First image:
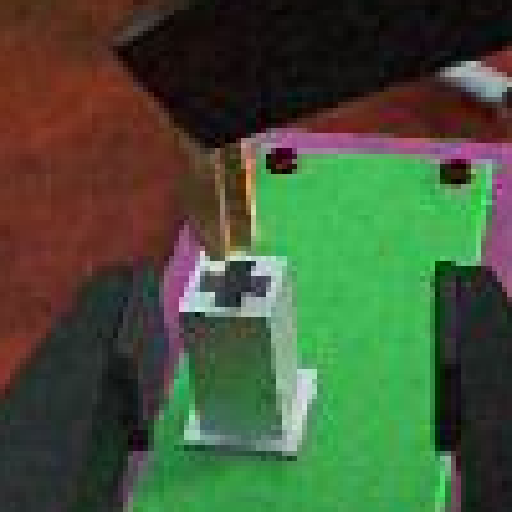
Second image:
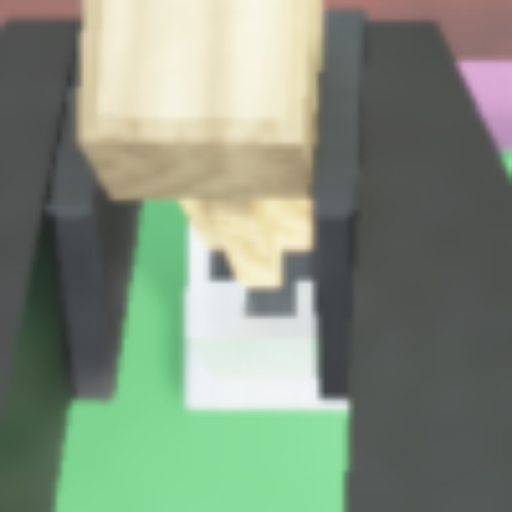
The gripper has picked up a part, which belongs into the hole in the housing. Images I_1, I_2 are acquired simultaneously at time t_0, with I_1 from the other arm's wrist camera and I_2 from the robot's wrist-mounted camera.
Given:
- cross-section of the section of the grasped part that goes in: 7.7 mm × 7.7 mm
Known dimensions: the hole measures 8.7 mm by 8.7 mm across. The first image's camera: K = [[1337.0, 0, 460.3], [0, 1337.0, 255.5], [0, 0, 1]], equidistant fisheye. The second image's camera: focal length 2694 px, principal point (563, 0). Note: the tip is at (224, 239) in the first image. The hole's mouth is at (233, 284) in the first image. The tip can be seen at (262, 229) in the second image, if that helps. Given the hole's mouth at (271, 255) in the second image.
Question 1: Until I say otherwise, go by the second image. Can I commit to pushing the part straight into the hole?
Yes. It's lined up and straight, so push it straight in.
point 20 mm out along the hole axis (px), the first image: (216, 150)
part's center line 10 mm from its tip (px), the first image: (215, 171)
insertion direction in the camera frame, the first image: [-0.01, 0.77, 0.64]
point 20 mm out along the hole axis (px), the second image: (250, 194)
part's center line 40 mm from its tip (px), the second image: (209, 78)
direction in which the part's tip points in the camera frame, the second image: [-0.04, 0.28, 0.96]
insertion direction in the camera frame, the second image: [-0.04, 0.28, 0.96]
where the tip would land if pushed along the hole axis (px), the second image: (269, 250)
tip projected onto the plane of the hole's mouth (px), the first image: (230, 284)
